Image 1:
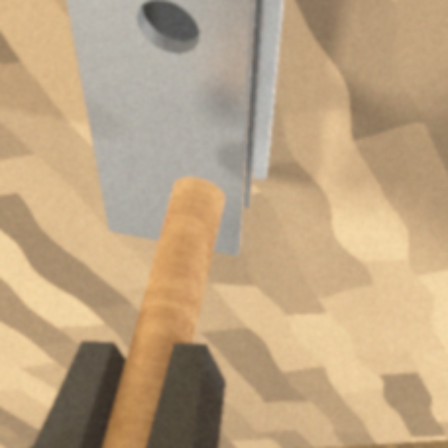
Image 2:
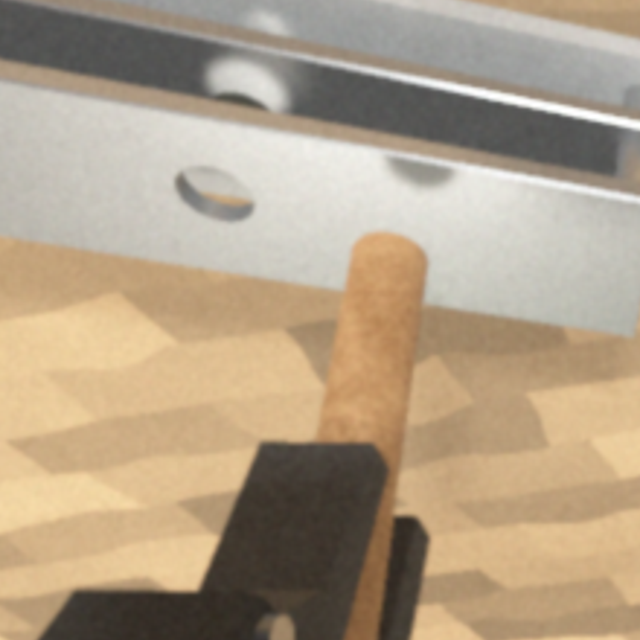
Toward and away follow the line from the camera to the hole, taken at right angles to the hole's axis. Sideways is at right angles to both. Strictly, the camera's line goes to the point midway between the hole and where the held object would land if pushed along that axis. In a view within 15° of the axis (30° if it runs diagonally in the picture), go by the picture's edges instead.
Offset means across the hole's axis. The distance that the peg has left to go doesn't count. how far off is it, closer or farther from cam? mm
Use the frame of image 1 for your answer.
farther, 26.6 mm

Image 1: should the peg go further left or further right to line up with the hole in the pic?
further left

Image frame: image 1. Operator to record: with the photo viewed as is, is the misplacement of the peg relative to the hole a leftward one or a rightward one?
Rightward

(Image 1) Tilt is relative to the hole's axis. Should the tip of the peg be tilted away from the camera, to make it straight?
Yes

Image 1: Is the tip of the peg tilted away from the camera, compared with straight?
No
